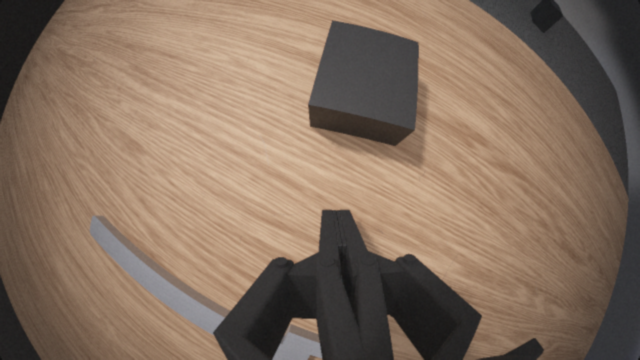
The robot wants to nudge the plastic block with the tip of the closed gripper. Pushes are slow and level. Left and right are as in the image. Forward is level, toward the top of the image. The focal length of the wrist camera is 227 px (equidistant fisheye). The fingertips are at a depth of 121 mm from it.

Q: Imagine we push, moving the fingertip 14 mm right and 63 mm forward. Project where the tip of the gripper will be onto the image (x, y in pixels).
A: [357, 118]

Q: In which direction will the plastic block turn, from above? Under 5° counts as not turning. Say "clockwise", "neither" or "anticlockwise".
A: neither

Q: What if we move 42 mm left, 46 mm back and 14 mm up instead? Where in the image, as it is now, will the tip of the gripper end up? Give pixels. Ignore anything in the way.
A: [256, 315]

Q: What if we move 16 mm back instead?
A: [335, 257]
